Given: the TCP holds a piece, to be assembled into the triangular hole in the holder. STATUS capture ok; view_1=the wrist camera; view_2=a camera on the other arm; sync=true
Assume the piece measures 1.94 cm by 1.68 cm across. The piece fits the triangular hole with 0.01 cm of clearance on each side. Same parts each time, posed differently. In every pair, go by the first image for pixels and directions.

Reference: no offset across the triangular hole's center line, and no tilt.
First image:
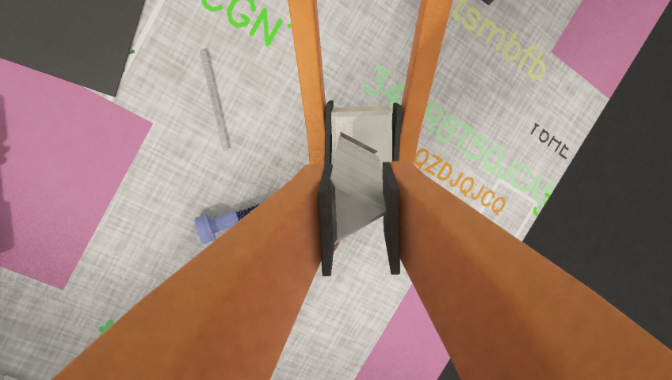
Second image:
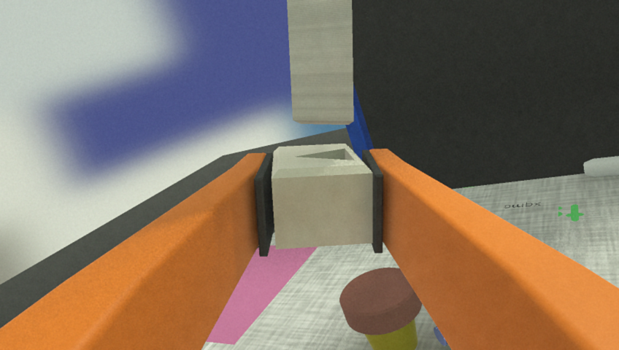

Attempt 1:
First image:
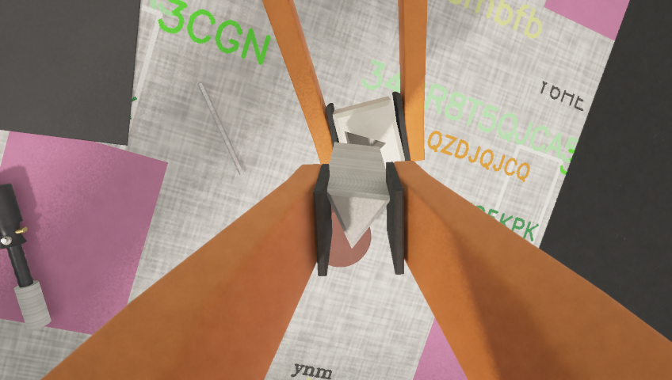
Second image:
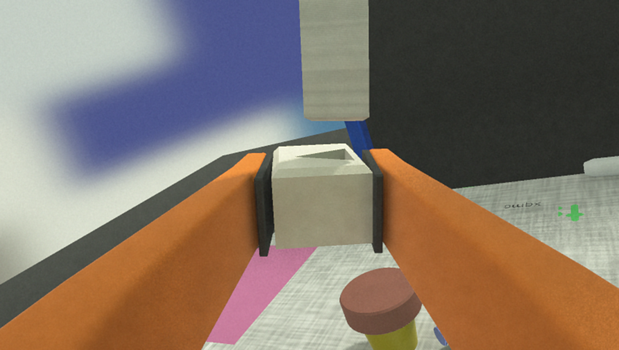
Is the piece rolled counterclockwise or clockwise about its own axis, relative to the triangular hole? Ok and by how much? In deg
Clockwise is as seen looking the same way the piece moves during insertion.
counterclockwise, 10 degrees

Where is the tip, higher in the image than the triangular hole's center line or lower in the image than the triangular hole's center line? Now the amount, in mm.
lower, 1.3 mm

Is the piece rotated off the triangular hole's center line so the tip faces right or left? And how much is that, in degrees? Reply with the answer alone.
0 degrees

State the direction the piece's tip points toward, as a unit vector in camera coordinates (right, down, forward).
[0.04, -0.27, 0.96]

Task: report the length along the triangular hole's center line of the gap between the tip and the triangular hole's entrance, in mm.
10.8 mm

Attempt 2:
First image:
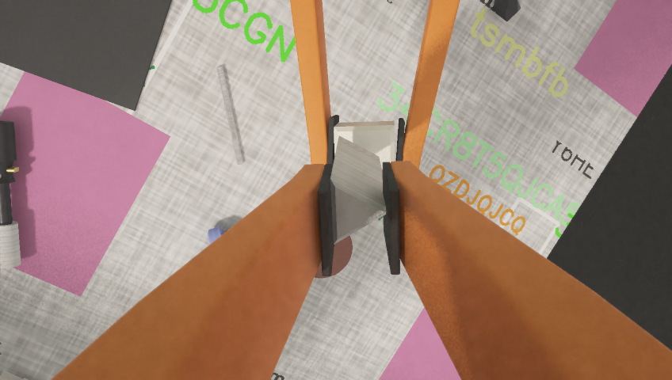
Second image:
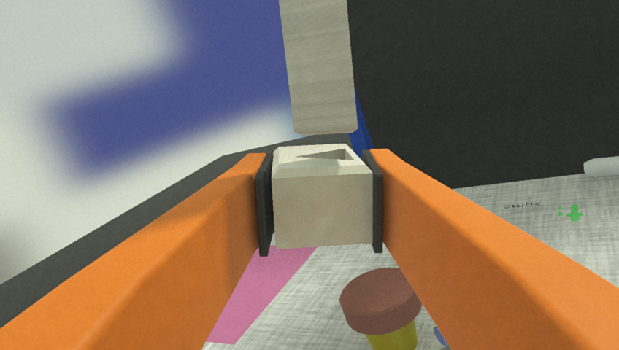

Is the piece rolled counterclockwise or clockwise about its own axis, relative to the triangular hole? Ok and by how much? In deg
0 degrees

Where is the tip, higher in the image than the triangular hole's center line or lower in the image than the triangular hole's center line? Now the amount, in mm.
higher, 6.0 mm

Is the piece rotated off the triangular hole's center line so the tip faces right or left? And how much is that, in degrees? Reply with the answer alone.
left, 4 degrees

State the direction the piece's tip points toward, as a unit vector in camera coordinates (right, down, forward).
[0.04, -0.27, 0.96]

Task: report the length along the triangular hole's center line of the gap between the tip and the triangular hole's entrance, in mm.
7.9 mm

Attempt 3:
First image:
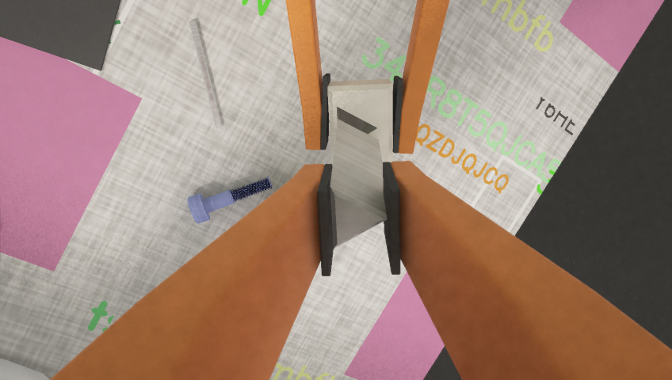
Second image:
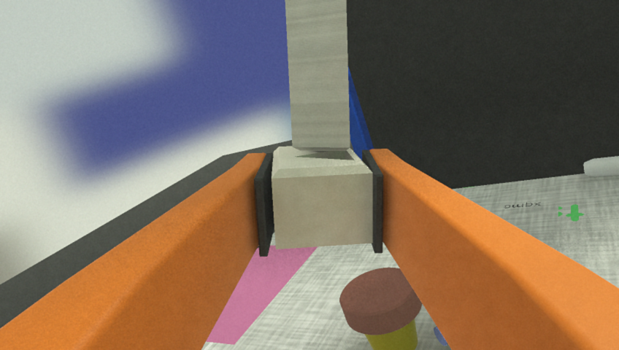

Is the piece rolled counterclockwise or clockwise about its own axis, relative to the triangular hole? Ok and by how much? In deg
0 degrees

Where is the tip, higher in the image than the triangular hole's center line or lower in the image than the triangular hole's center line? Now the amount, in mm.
lower, 4.5 mm

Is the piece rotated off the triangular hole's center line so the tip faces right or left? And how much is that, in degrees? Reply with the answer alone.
0 degrees

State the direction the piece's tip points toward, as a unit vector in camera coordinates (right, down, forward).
[0.03, -0.38, 0.92]

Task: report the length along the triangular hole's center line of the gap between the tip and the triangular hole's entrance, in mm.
1.0 mm

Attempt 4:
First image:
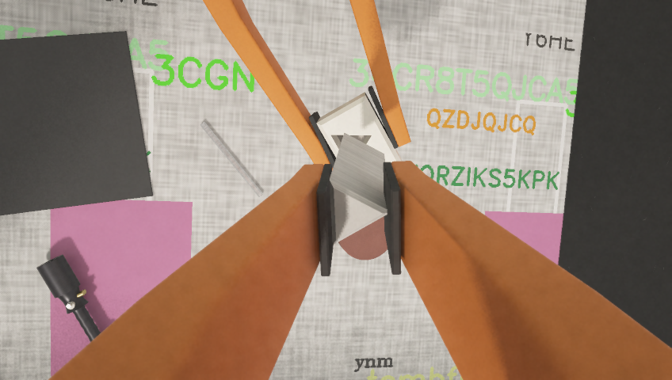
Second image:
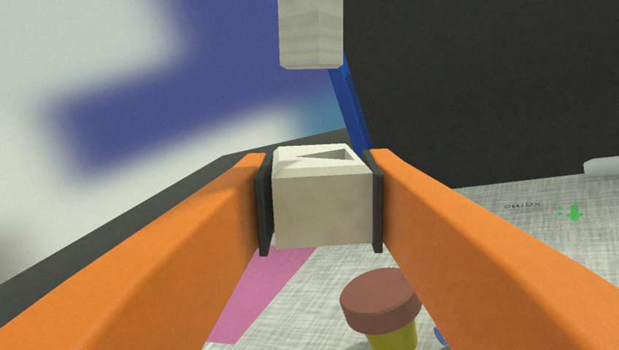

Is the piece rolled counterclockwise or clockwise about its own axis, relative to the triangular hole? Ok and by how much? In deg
clockwise, 27 degrees

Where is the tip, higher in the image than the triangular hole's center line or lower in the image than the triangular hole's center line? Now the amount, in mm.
higher, 2.0 mm

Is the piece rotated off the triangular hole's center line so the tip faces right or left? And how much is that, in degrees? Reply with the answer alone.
right, 1 degree

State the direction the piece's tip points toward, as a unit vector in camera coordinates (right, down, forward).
[0.07, -0.29, 0.96]

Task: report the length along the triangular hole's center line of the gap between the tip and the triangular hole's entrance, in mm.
25.9 mm
